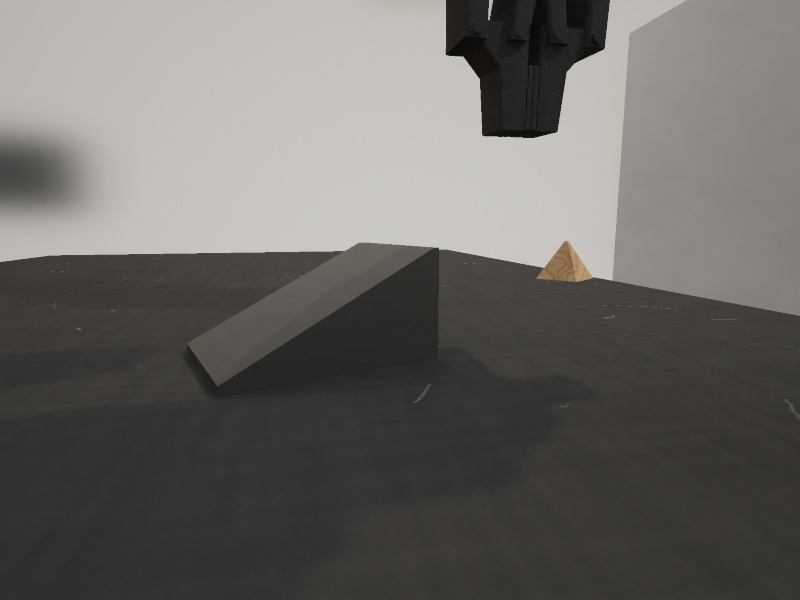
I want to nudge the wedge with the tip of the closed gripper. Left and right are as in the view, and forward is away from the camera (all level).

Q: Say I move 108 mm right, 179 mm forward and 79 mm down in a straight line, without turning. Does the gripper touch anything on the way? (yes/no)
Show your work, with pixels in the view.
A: Path of the gripper's tip: (518, 134) to (597, 282)
Height above the table: 74 mm to -5 mm
After 181 mm, a finger hits the wooden pyramid at (572, 265).
Answer: yes
